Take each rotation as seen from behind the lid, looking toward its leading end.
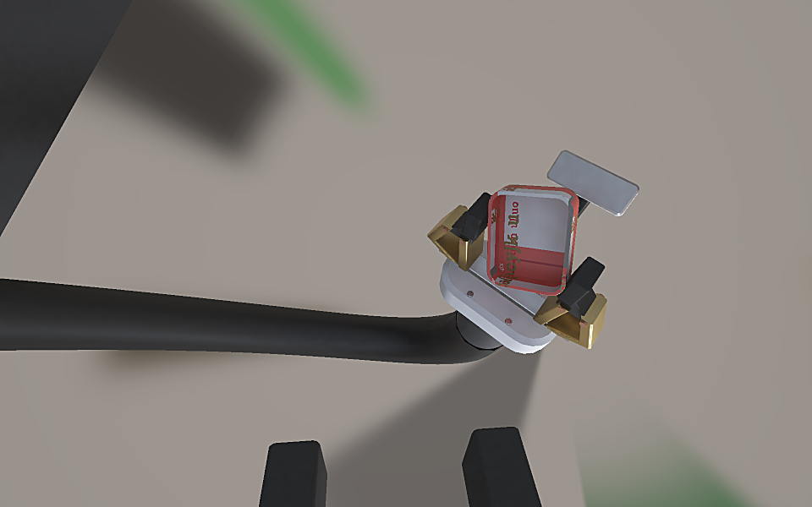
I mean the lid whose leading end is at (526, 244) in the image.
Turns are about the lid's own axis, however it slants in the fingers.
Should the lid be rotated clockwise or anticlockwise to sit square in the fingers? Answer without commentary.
Anticlockwise
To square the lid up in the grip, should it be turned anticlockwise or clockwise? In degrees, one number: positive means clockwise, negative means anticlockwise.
-27
